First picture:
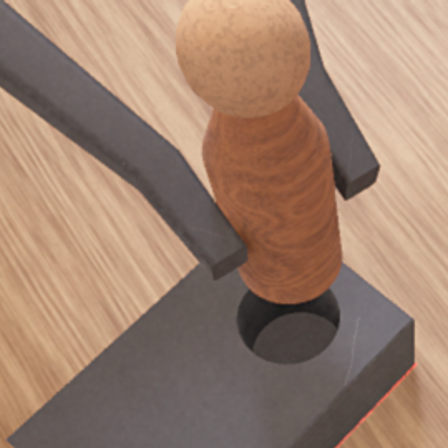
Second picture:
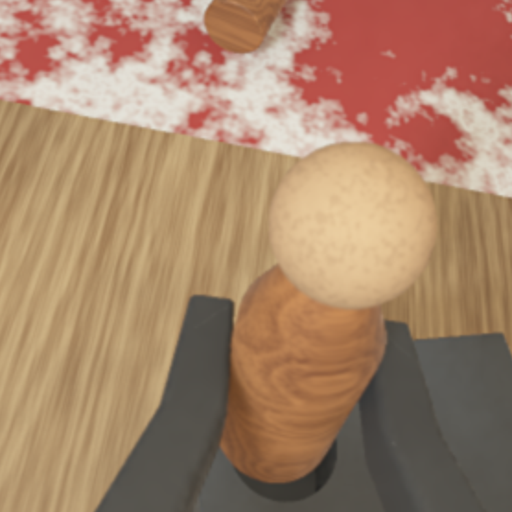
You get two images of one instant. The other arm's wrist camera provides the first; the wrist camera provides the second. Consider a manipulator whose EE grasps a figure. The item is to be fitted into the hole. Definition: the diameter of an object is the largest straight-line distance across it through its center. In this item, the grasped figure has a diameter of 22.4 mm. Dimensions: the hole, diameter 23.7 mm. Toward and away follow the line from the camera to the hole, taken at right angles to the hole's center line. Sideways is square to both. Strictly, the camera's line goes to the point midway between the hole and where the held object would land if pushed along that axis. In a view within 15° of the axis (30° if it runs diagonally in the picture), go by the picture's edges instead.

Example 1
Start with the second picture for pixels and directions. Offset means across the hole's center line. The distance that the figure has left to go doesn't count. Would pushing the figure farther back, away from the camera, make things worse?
No
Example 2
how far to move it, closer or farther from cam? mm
farther, 4.5 mm
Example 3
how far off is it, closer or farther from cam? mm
closer, 4.5 mm
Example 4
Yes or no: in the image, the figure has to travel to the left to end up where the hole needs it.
No
